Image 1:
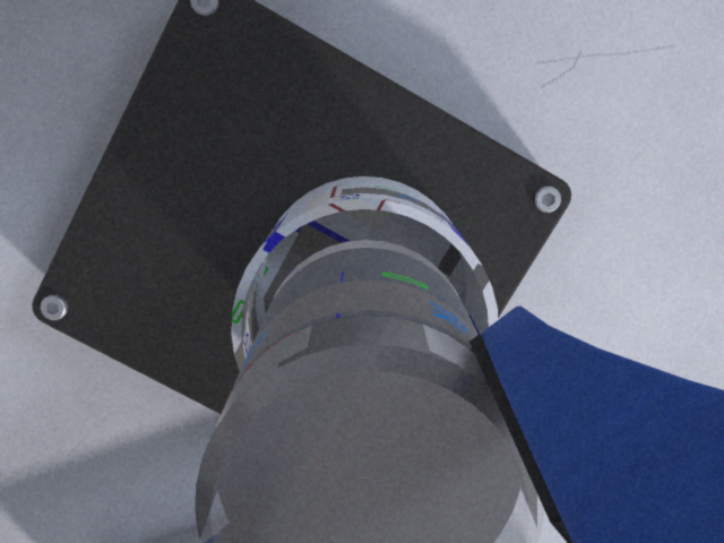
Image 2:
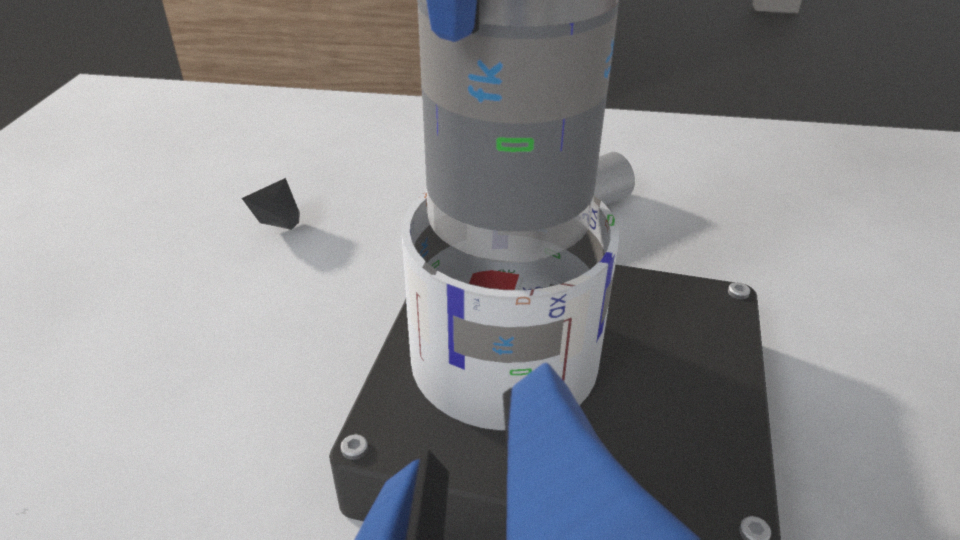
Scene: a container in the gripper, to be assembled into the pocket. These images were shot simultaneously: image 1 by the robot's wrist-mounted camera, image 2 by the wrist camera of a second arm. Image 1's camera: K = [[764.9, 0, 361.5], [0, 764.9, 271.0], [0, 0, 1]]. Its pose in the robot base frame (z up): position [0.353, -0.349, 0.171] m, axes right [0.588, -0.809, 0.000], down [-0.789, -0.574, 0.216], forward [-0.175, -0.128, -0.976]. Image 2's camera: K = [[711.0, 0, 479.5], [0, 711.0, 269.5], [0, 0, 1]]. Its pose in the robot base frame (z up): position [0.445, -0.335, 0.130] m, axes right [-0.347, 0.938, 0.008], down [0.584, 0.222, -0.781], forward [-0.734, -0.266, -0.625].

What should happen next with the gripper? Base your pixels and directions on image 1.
It's lined up and straight, so slide it straight in.
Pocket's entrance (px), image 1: (365, 332)
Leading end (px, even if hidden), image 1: (366, 336)
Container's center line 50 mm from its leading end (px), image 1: (368, 467)
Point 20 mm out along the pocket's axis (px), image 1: (365, 369)
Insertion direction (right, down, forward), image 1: [0.00, -0.22, 0.98]
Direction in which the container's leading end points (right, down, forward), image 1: [0.00, -0.22, 0.98]
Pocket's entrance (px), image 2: (509, 225)
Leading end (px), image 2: (508, 218)
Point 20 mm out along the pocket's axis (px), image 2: (513, 146)
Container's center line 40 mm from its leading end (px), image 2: (515, 41)
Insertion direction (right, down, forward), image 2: [-0.01, 0.78, 0.62]
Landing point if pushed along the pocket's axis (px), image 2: (508, 225)
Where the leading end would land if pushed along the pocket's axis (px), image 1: (366, 333)

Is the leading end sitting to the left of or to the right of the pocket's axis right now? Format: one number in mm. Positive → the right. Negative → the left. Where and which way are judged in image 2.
0

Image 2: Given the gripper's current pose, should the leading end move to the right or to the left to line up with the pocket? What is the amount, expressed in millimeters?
0 mm
